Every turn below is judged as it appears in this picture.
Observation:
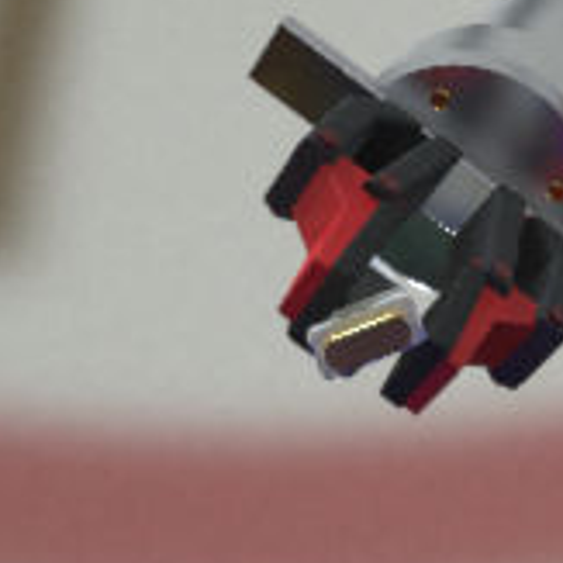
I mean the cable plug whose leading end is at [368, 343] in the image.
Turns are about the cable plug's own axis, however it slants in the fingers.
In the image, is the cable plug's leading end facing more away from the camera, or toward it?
Toward
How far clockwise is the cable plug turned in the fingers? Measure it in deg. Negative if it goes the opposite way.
31
